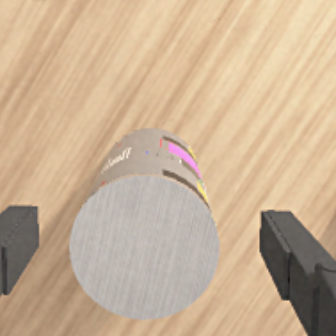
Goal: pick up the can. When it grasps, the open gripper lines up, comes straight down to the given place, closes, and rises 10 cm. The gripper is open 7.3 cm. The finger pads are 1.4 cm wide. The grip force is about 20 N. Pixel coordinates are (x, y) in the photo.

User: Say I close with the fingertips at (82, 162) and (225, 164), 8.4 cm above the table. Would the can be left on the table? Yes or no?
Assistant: Yes
